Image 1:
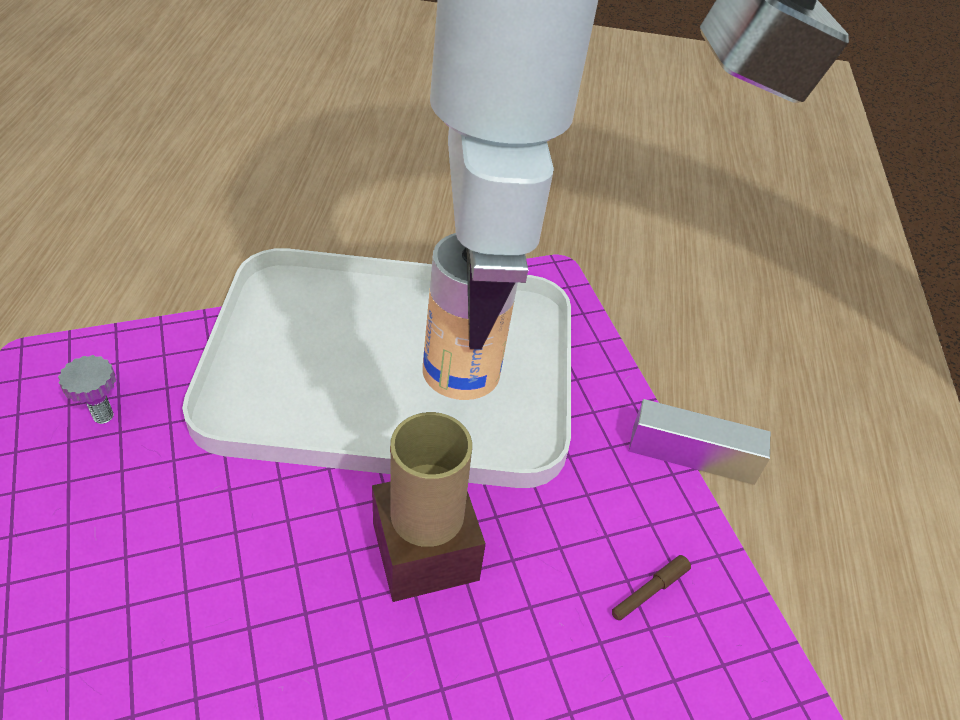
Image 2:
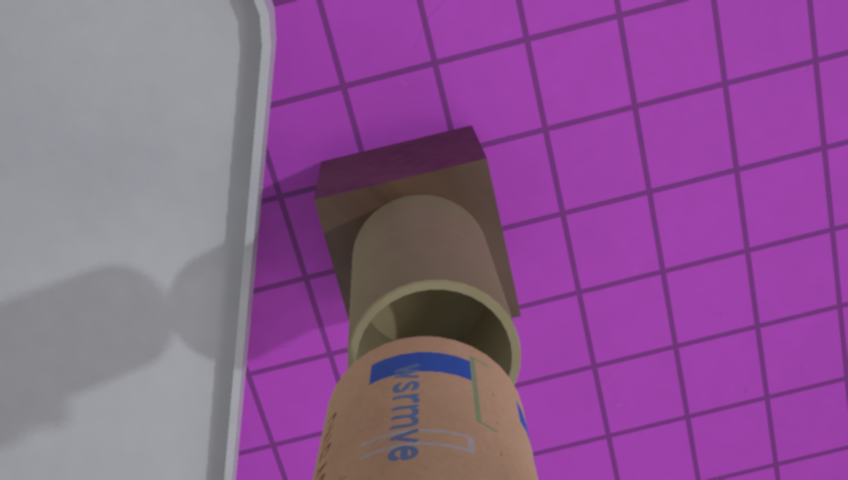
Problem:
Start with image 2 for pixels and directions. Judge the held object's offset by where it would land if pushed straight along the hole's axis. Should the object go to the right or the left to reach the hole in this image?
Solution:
The right
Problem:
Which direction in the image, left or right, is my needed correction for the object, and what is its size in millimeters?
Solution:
Right, 3 mm
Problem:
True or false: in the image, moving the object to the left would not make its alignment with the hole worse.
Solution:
False
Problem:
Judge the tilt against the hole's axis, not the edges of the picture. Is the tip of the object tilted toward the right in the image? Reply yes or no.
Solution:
yes
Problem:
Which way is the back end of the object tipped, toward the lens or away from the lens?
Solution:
Toward the lens
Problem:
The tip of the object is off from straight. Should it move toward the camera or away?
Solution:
toward
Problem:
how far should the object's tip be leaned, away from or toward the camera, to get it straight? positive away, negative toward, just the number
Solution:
-2.7°
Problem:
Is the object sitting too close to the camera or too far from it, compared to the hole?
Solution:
Too close
